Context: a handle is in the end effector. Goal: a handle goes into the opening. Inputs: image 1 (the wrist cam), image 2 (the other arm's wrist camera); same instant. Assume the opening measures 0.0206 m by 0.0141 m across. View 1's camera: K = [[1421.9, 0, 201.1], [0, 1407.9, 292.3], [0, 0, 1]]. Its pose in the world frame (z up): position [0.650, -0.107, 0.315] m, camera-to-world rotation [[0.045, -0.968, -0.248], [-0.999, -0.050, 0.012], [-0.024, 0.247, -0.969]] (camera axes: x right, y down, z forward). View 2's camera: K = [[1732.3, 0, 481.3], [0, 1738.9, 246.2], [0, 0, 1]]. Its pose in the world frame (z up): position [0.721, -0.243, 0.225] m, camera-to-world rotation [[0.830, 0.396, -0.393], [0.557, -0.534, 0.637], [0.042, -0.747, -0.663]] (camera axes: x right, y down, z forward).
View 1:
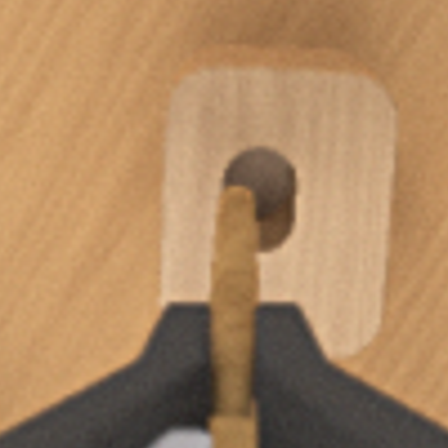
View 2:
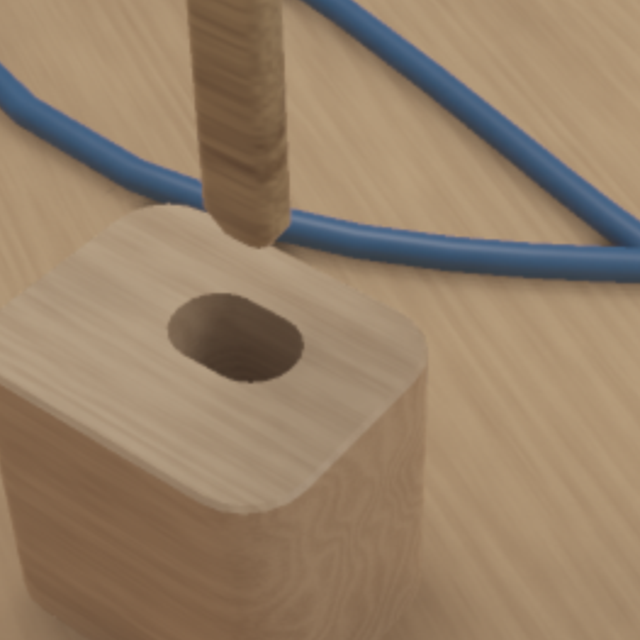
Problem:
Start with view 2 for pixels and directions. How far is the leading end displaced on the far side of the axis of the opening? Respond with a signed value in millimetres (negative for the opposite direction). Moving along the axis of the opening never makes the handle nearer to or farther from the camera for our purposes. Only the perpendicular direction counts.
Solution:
3.5
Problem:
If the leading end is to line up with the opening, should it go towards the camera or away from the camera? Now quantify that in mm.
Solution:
towards, 3.5 mm
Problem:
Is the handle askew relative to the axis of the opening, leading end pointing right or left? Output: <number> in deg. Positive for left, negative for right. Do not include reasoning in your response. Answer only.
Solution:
0
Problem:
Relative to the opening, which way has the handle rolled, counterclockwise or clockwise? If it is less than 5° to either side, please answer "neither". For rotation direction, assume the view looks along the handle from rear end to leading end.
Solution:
neither
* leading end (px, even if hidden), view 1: (235, 218)
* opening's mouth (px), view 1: (258, 200)
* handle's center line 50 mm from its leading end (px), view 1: (234, 287)
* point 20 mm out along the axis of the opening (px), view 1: (260, 221)
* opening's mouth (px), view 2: (235, 336)
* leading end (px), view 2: (248, 233)
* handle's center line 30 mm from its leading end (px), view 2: (236, 51)
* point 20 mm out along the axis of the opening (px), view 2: (227, 229)
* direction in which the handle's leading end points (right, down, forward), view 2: [-0.04, 0.75, 0.66]
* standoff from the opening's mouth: 16.1 mm
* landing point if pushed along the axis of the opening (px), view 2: (253, 318)
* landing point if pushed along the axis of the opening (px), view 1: (235, 201)
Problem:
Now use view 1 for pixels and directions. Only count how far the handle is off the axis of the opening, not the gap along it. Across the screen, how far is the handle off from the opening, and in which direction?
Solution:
4.4 mm to the left
